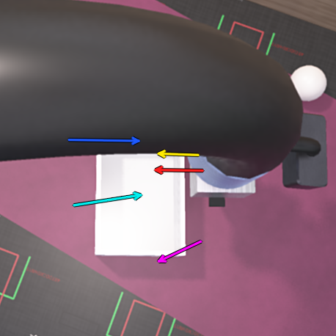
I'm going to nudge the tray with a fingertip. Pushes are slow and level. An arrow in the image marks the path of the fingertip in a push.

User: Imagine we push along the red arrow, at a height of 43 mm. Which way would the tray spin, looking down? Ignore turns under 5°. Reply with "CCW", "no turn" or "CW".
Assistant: CCW
